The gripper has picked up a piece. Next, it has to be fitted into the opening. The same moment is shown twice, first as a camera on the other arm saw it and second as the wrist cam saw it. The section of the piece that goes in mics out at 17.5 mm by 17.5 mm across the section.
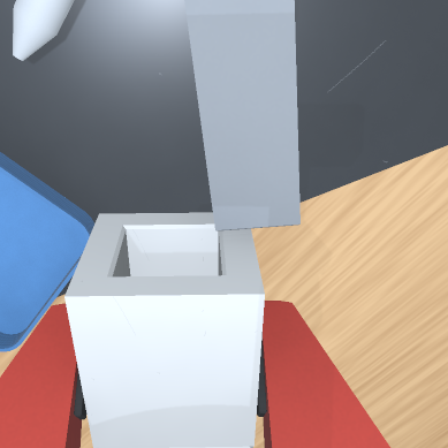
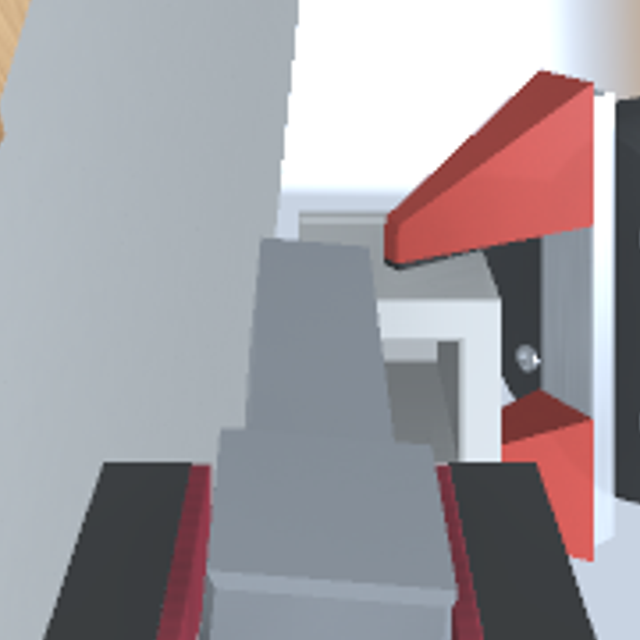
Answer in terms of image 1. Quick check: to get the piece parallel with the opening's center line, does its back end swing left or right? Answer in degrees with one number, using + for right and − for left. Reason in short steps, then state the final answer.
Tip at [257, 210]
30 mm back along its center line: [246, 65]
If it were straight, that would be at [265, 63]
The difference has a component of 19.7 px left
At about 5.33 px/mm, that's 19.7 / 5.33 = 3.7 mm
Its back end leans asin(3.7 / 30) = 7° that way, so its tip points right
Final answer: 7
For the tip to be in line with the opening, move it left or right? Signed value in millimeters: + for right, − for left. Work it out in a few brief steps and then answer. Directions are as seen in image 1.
Tip at [257, 210], opening at [169, 247]
Gap along the axis ≈ 1.5 mm
Pushed straight in, it lands at [257, 216]
Its miss has a component of 86.8 px right
Scale that way ≈ 4.77 px/mm
Offset = 86.8 / 4.77 = 18.2 mm
Final answer: -18.2
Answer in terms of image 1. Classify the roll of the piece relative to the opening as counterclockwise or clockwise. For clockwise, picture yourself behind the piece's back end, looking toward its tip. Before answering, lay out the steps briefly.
Across its tip, its midline runs from [218, 213] to [297, 207]
Matched to the opening, that would run from [218, 215] to [297, 205]
So it's rolled about 6° clockwise
Final answer: clockwise
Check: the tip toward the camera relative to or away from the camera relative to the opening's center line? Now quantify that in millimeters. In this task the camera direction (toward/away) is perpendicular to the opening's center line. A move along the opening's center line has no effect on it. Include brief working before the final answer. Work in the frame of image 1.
Image 1: tip at [257, 210], opening at [169, 247]
Image 2: tip at [309, 291], opening at [397, 403]
Let g be the gap along the axis, d the offset away from image 1's camera, and s the offset to the right in image 1
s ≈ 18.2 mm
In image 1 it looks 7.4 mm out along the axis: 0.88 g + 0.47 d - 0.05 s = 7.4
In image 2 it looks -11.8 mm across the axis (right is positive): -0.99 d + 0.17 s = -11.8
Solving: g = 1.4 mm, d = 15.0 mm
Final answer: away, 15.0 mm
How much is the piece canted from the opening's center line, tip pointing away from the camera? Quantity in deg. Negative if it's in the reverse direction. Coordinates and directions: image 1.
1
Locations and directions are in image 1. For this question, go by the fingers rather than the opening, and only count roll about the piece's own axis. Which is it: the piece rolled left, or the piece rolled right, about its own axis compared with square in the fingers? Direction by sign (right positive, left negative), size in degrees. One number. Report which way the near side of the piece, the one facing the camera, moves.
-6
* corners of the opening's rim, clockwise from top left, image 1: [125, 226], [218, 225], [222, 273], [111, 274]
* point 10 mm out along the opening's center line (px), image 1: [167, 200]
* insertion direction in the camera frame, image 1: [0.01, 0.85, 0.53]
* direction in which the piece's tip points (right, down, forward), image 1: [0.13, 0.83, 0.54]
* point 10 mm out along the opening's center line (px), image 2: [402, 435]
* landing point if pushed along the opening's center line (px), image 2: [309, 288]
